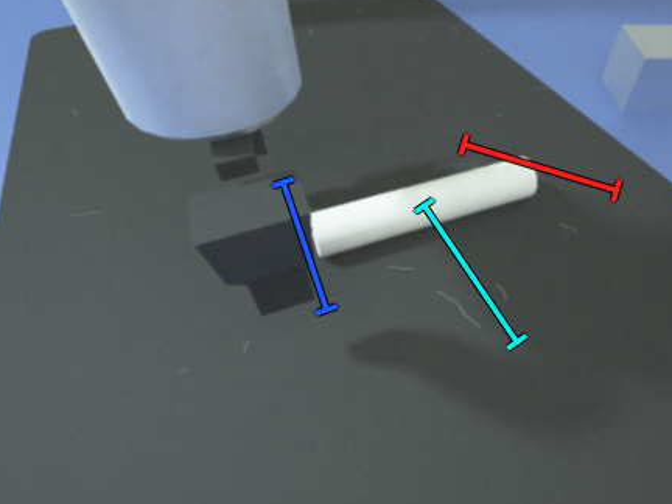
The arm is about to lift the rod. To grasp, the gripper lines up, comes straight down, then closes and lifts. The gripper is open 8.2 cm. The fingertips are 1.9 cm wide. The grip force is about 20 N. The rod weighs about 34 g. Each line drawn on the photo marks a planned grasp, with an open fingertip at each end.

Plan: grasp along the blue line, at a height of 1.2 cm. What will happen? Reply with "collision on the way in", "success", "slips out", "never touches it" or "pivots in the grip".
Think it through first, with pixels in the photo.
Open fingertips: [283, 182] and [326, 309]
Way in: clear.
The fingers overlap it by 0.9 cm from their tips.
Width at the pads: 2.0 cm
Once gripped, the pads press on it about 5° from head-on.
Weight: about 34 g
Center of mass: [425, 204], 5.5 cm horizontally from the middle of where it's gripped
The pads can hold that.
Answer: success
